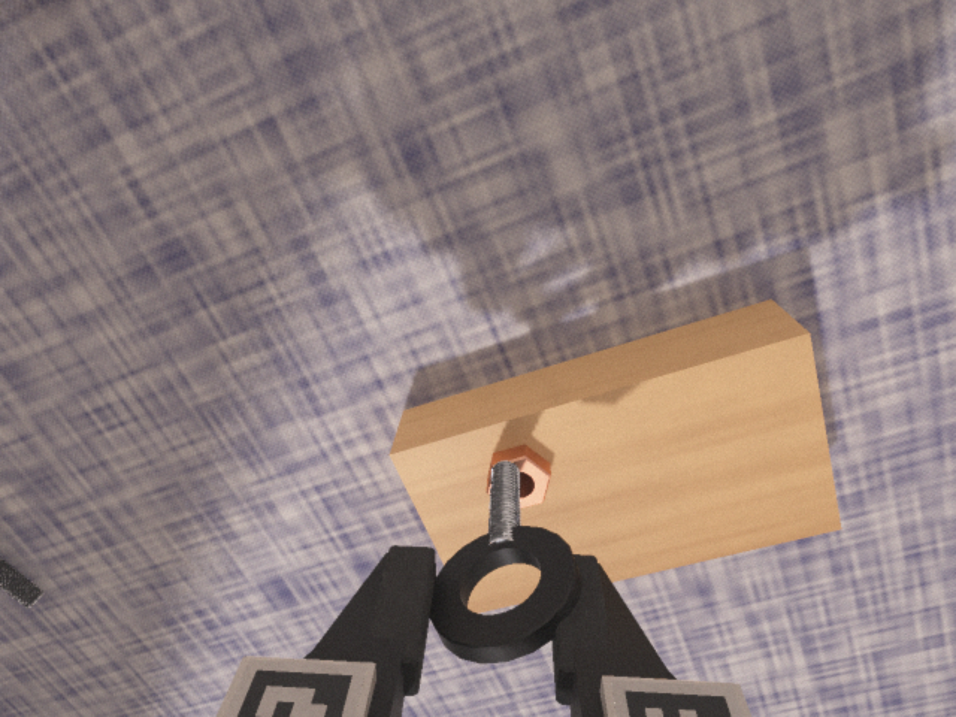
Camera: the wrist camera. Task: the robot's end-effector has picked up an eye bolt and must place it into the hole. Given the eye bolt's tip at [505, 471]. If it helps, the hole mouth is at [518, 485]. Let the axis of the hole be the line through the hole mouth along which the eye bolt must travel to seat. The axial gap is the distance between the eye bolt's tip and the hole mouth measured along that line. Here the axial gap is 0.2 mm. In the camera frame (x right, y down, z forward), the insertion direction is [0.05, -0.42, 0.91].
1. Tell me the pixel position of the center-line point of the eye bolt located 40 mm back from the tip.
[503, 631]
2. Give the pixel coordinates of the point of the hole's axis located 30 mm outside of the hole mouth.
[520, 595]
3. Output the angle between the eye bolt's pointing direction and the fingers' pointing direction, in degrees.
0°
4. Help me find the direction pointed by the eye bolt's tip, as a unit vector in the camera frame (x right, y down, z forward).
[0.05, -0.42, 0.91]
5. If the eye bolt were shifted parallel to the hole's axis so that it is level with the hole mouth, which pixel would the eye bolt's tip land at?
[505, 471]
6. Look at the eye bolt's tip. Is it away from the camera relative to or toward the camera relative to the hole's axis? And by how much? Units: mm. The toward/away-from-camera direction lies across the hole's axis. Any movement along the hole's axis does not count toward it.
Toward, 3 mm
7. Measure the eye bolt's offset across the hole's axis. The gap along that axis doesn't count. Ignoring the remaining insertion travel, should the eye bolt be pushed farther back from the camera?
Yes.
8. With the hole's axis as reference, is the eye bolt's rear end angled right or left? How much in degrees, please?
0°
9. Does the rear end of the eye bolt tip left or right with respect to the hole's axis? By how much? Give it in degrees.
0°
